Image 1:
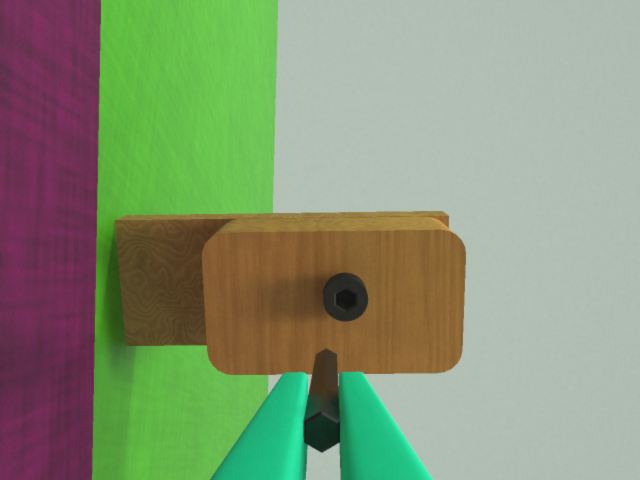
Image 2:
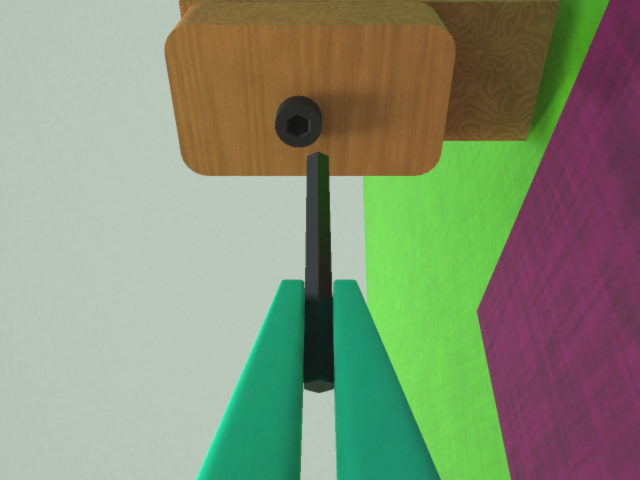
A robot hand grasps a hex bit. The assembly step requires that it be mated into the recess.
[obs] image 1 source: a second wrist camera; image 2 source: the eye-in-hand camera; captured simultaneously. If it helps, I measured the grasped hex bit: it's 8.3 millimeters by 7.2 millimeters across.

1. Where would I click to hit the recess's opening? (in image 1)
(345, 299)
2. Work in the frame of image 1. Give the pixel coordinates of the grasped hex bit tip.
(326, 360)
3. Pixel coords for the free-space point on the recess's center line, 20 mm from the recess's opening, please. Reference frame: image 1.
(347, 315)
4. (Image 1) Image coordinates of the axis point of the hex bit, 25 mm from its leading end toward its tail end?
(325, 375)
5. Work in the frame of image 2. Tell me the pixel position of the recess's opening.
(298, 126)
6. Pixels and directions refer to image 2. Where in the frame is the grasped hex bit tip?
(317, 160)
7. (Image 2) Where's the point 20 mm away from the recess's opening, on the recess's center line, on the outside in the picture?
(296, 149)
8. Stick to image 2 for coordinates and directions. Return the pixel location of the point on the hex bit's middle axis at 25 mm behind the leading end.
(318, 215)
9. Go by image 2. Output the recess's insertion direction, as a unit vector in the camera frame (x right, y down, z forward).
[0.00, -0.59, 0.81]
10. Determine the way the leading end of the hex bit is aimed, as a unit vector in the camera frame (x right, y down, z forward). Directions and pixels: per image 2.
[-0.01, -0.76, 0.65]
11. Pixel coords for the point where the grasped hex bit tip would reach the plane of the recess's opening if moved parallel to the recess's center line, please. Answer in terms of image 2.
(318, 108)
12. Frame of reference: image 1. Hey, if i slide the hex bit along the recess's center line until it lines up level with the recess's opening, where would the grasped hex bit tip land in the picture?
(326, 317)
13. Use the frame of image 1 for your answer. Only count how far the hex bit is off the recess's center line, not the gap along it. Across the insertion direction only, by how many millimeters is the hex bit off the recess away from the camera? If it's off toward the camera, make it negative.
+7.4 mm
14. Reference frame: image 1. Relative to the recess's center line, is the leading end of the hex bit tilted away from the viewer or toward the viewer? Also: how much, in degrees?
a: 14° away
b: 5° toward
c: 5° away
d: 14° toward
a
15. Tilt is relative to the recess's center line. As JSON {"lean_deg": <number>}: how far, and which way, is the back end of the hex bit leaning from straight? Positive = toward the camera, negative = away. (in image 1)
{"lean_deg": 14}
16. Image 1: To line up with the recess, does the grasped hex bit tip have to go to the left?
no
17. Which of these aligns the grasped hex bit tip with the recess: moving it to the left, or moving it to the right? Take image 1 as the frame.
right
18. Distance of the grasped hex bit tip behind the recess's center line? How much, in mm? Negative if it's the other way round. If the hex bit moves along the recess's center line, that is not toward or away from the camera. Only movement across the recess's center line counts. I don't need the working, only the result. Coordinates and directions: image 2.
-8.1
